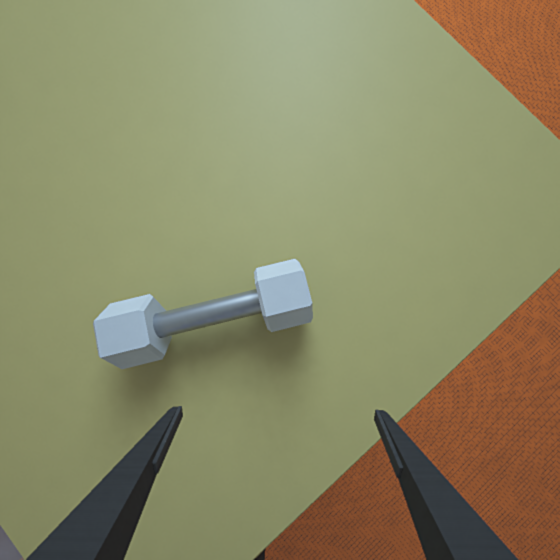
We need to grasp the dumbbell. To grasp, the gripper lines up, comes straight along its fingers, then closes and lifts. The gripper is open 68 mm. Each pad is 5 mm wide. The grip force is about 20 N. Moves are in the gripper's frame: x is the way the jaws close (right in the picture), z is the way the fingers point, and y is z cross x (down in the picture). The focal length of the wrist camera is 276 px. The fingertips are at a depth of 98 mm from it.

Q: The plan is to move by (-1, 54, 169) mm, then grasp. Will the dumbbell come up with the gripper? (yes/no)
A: no

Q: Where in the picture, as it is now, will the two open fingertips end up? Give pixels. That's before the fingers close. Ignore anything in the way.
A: (244, 323) and (312, 324)
